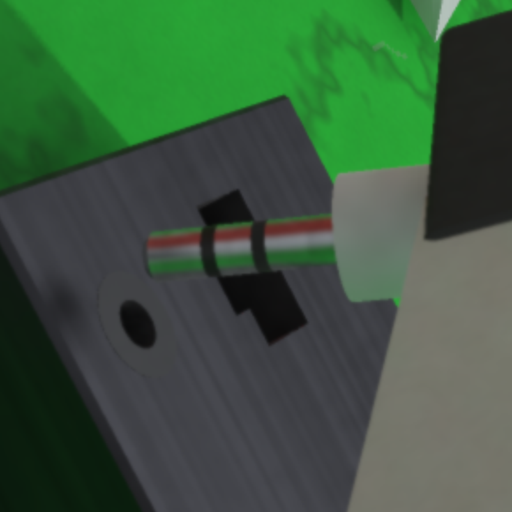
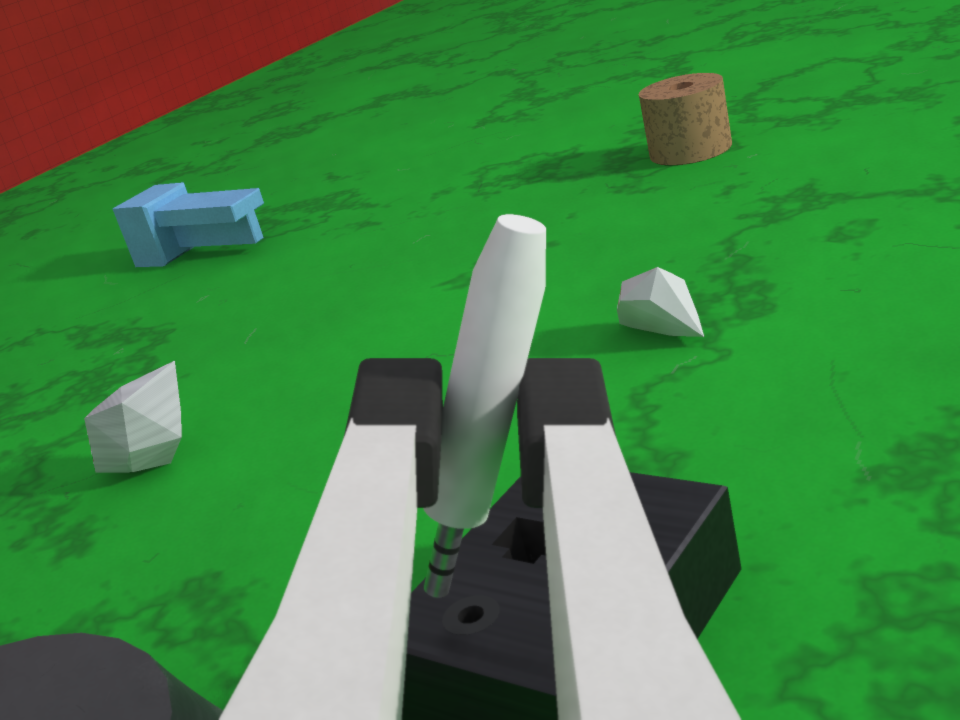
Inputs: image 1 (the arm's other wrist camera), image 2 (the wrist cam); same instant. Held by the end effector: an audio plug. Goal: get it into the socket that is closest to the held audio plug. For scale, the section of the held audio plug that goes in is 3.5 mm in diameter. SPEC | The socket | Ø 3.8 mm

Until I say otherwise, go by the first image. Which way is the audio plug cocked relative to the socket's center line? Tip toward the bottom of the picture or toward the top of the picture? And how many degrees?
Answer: up, 21°

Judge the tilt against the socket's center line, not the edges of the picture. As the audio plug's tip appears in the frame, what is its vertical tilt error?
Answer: Tip tilted up

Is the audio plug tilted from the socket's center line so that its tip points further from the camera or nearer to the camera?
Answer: nearer

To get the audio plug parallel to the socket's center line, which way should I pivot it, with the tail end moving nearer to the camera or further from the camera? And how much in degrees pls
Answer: nearer, 14°

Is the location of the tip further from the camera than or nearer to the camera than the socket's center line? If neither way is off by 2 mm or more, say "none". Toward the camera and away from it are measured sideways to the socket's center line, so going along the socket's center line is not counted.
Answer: none

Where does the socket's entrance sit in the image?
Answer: (137, 324)

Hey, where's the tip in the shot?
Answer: (148, 257)

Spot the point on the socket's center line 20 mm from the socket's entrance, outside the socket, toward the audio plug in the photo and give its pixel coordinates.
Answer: (364, 207)

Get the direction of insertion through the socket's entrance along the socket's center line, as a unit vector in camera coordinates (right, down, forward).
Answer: [-0.84, 0.40, 0.36]

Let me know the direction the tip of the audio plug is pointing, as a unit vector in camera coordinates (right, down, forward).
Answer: [-0.99, 0.10, 0.09]

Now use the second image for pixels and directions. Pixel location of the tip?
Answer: (435, 592)

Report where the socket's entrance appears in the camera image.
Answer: (470, 614)

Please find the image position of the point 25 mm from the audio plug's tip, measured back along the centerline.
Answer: (471, 437)

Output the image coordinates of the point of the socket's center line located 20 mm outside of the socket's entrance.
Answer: (434, 495)

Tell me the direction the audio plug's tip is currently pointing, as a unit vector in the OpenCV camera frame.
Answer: [-0.20, 0.88, 0.44]

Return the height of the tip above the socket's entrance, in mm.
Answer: 4 mm

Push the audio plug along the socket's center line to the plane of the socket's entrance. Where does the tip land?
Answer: (443, 616)

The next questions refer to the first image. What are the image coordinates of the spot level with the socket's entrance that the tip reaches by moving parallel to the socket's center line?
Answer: (101, 282)
